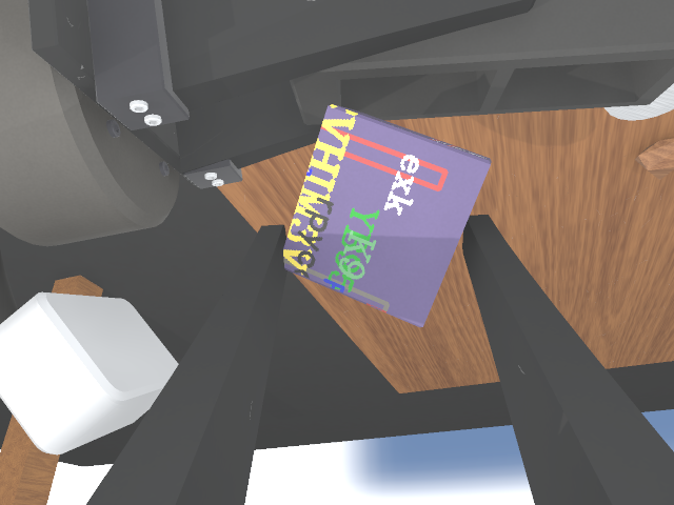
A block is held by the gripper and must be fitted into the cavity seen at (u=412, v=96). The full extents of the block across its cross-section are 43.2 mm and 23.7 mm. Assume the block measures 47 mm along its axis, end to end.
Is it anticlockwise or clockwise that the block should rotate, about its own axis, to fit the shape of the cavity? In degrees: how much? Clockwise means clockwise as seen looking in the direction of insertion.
Clockwise, 9°

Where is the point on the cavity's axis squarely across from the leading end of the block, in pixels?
(416, 156)

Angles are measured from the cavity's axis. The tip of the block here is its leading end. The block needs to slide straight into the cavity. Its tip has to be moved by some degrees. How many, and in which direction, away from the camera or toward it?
24 degrees, away from the camera.

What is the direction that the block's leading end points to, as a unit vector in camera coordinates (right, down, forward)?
[0.32, -0.90, -0.28]

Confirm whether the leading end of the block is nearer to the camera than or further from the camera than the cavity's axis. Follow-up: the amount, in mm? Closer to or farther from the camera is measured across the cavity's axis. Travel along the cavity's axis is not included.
Nearer, 18.2 mm

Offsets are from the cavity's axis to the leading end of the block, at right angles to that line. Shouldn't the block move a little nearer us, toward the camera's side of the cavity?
No

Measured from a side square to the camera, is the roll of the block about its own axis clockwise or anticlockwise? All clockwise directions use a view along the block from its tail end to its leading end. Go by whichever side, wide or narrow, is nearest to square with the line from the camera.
Anticlockwise

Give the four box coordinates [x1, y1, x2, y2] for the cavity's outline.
[335, 69, 497, 119]

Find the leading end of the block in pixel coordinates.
(414, 132)

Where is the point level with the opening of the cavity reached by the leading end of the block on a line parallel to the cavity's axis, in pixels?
(410, 66)

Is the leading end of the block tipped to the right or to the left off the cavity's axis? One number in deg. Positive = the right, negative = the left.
24

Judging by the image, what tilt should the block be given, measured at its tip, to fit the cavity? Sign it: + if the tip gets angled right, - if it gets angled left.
-24°

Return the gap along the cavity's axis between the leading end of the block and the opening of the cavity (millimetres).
19.3 mm

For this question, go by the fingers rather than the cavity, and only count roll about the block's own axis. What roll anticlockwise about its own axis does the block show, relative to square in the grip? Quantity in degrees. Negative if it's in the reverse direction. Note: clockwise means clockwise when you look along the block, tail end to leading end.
14
